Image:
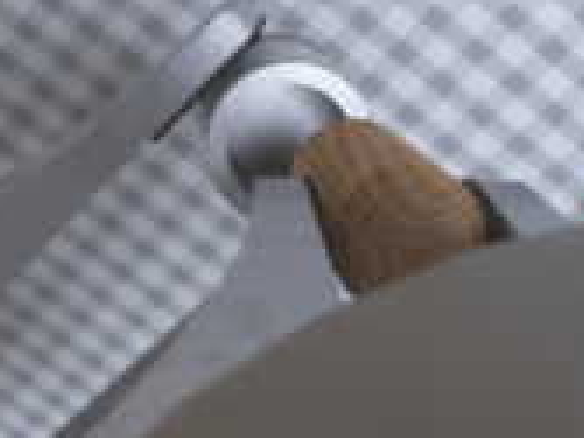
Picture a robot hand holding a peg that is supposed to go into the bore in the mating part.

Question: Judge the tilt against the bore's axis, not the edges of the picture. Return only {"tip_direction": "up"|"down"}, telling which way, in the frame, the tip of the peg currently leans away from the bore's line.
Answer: {"tip_direction": "down"}

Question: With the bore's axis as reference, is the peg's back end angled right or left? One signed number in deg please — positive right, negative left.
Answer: +1

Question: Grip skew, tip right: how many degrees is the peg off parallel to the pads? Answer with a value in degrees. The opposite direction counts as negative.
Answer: -2

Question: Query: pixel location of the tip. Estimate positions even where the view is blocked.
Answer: (350, 179)

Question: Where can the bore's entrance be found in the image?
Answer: (290, 146)

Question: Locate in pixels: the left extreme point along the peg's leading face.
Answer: (301, 179)

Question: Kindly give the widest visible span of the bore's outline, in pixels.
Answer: 128 px

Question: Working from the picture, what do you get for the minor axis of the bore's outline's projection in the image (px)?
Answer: 124 px

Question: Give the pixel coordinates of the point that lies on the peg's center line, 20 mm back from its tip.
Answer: (372, 203)

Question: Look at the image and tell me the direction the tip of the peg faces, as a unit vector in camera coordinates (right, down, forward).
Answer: [-0.03, -0.25, 0.97]

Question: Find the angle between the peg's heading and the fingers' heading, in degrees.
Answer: 7 deg

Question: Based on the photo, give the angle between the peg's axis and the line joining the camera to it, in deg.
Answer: 12 deg

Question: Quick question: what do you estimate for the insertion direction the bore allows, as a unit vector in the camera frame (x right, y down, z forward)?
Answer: [-0.01, -0.31, 0.95]

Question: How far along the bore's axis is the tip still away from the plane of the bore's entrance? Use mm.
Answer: Unclear when looking along the axis: roughly 9 to 34 mm. A look from the side would help.

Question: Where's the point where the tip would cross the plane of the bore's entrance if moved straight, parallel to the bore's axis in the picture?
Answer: (331, 143)

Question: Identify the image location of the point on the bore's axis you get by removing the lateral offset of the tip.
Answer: (305, 181)
